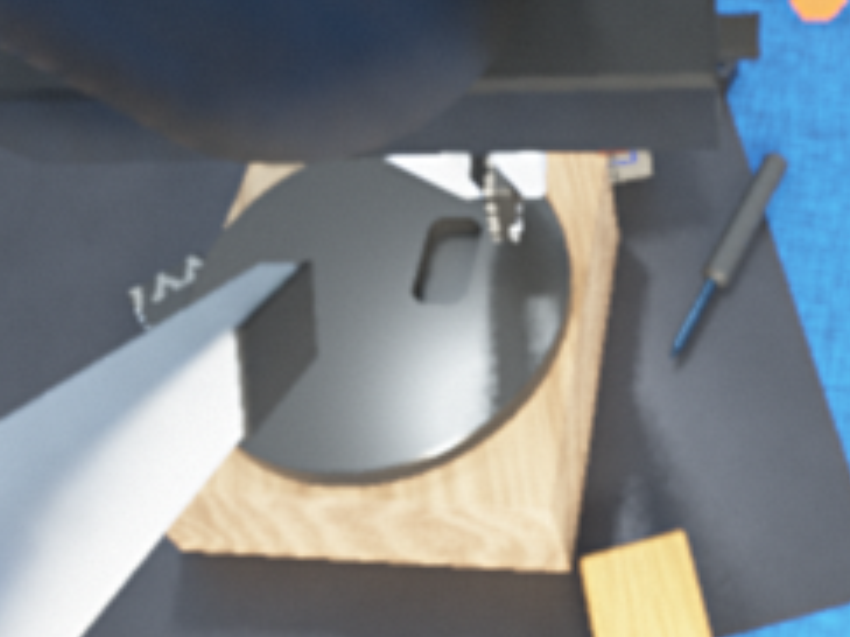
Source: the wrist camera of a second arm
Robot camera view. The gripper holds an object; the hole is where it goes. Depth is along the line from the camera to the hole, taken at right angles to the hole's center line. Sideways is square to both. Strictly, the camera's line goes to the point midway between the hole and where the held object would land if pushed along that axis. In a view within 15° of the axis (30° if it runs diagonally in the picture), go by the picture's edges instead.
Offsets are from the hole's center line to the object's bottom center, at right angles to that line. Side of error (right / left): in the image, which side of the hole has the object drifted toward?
Right

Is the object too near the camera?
No
